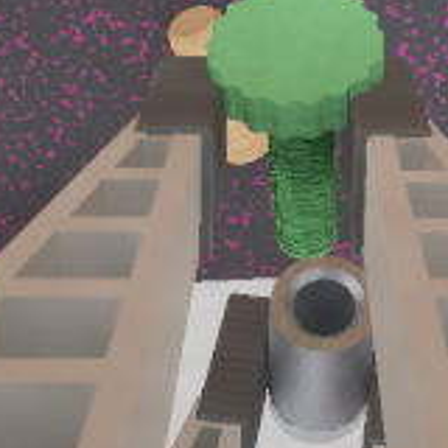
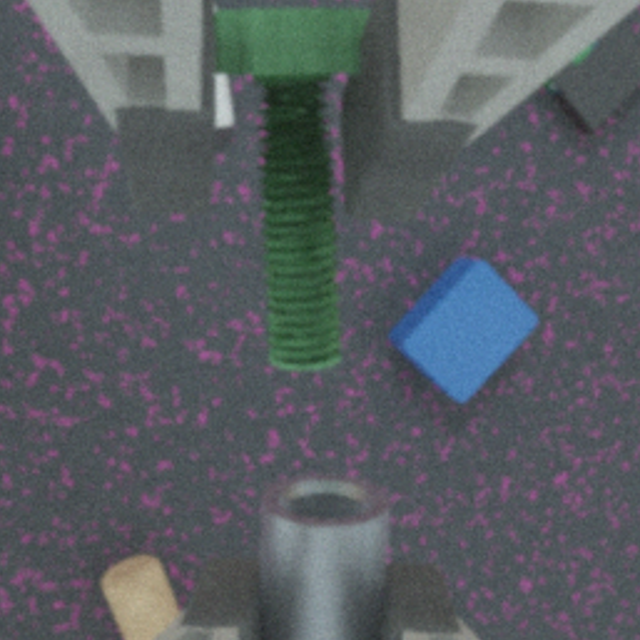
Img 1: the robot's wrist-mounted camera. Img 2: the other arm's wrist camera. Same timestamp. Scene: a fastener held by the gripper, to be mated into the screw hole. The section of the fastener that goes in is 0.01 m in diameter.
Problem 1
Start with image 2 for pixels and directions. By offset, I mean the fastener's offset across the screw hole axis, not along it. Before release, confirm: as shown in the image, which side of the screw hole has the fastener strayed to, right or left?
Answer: Left
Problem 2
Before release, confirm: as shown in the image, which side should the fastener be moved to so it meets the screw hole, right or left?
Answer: Right
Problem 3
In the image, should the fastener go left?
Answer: No
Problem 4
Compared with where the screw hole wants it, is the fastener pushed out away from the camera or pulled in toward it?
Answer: Pulled in
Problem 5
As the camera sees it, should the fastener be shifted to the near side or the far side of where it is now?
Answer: the far side
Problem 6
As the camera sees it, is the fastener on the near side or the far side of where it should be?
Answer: the near side
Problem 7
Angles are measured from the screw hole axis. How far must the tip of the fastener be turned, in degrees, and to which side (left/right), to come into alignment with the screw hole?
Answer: 3.9 degrees, left
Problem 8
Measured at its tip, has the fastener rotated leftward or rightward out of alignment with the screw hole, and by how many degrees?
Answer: Rightward, 3.9°
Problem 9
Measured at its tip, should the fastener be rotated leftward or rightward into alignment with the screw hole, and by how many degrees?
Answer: Leftward, 3.9°
